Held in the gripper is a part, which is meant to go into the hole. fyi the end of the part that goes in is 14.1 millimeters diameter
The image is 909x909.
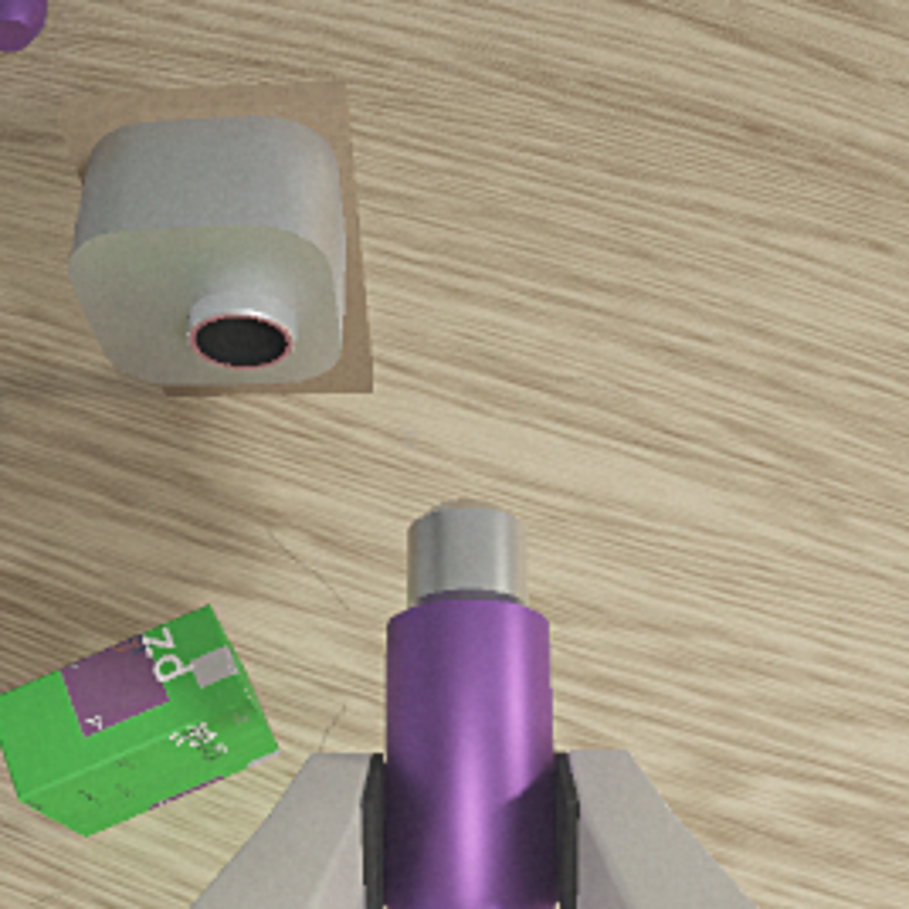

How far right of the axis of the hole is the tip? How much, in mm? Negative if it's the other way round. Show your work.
Tip at (466, 516), hole at (241, 342)
Gap along the axis ≈ 42.9 mm
Pushed straight in, it lands at (459, 229)
Its miss has a component of 213.5 px right
Scale that way ≈ 6.81 px/mm
Offset = 213.5 / 6.81 = 31.4 mm
=> 31.4
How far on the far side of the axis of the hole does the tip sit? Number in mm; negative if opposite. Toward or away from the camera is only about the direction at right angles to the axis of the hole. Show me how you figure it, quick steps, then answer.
Tip at (466, 516), hole at (241, 342)
Gap along the axis ≈ 42.9 mm
Pushed straight in, it lands at (459, 229)
Its miss has a component of 119.8 px closer to the camera
Scale that way ≈ 3.89 px/mm
Offset = 119.8 / 3.89 = 30.8 mm
=> -30.8
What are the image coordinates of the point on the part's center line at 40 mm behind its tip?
(470, 853)
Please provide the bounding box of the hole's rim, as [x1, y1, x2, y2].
[194, 316, 287, 366]
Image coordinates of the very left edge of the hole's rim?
(194, 341)
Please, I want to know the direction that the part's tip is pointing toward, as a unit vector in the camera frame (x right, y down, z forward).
[-0.01, -0.92, 0.40]
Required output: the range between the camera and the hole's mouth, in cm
18.8 cm
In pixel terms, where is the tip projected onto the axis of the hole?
(223, 599)
